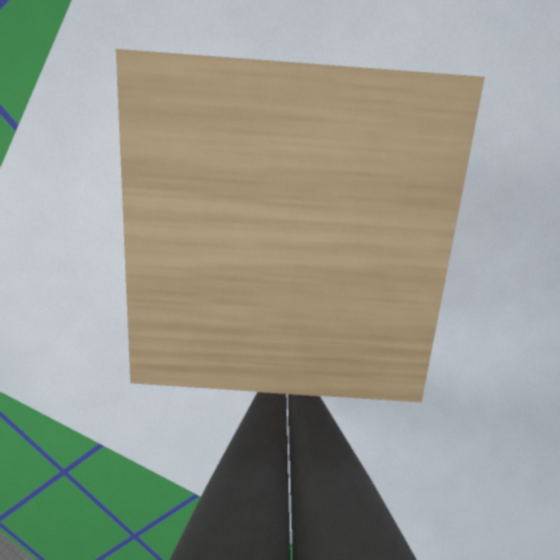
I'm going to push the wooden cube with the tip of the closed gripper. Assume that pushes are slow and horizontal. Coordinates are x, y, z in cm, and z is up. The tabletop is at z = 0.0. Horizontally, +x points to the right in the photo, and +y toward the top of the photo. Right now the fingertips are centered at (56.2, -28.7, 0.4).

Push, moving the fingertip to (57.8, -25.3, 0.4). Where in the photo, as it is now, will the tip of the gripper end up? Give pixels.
(342, 285)

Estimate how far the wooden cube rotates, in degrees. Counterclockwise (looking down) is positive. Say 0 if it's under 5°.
21

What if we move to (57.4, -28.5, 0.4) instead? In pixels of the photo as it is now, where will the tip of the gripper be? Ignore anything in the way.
(325, 383)
